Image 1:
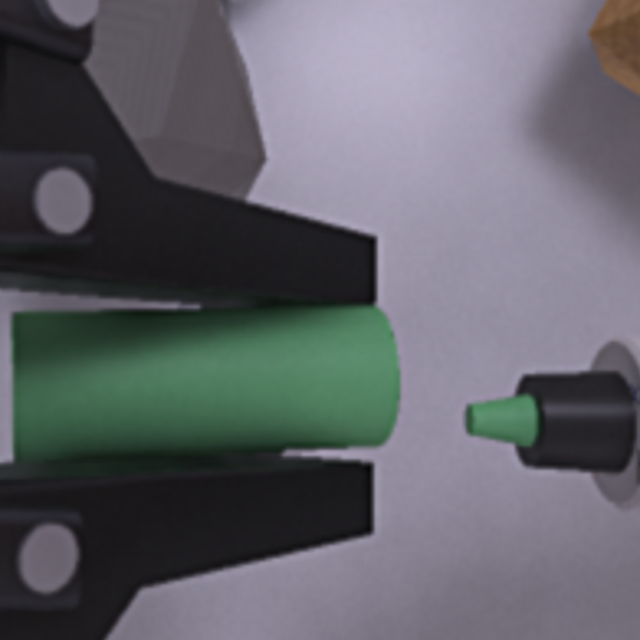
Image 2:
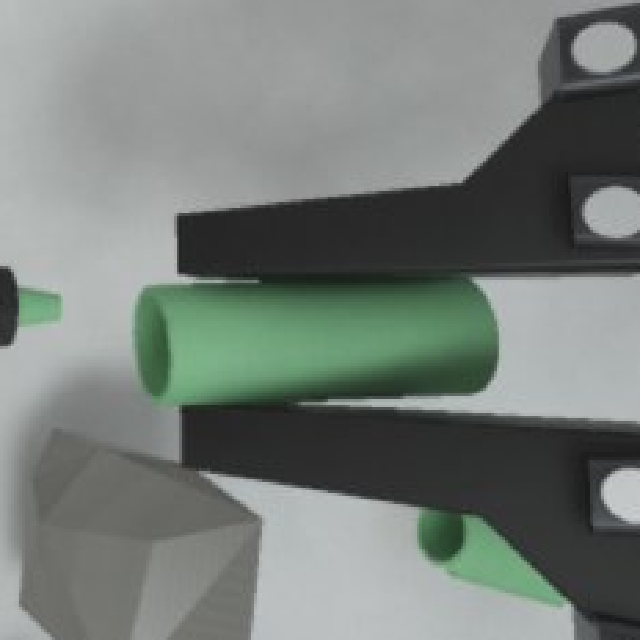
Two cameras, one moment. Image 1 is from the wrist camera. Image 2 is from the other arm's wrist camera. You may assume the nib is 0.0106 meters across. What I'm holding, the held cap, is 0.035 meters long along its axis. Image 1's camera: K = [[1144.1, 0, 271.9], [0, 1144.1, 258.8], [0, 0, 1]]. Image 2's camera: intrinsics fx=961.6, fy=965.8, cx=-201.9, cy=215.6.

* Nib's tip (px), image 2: [57, 307]
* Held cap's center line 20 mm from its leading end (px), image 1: [175, 382]
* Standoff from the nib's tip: 10.2 mm
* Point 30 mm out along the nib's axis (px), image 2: [299, 311]
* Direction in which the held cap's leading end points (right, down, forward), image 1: [0.97, -0.01, 0.24]
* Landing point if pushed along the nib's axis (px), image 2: [65, 344]
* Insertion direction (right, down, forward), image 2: [-1.00, -0.02, -0.07]

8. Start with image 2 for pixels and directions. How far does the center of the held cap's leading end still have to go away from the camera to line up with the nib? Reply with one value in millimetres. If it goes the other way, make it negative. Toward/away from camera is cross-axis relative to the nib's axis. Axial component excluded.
2.6

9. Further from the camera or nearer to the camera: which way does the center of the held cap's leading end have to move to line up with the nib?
Further
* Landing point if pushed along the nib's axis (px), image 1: [476, 377]

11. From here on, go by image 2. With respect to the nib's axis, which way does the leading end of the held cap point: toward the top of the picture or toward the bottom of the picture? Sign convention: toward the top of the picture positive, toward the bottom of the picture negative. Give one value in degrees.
-3.2

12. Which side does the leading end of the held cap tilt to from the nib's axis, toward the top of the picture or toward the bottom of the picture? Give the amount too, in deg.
3.2 deg down

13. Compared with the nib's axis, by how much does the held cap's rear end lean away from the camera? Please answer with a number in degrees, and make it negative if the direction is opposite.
-6.2

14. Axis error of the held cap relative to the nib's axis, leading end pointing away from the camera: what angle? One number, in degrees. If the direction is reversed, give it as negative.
6.2
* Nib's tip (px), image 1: [468, 419]
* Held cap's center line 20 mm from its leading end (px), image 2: [325, 338]
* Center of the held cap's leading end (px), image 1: [376, 374]
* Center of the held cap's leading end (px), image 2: [151, 345]

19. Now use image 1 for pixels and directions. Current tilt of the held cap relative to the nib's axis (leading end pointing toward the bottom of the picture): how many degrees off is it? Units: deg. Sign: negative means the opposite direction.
-3.3

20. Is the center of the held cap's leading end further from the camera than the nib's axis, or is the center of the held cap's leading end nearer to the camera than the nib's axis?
Nearer

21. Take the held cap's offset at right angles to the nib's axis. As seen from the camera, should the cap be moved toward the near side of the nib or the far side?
far
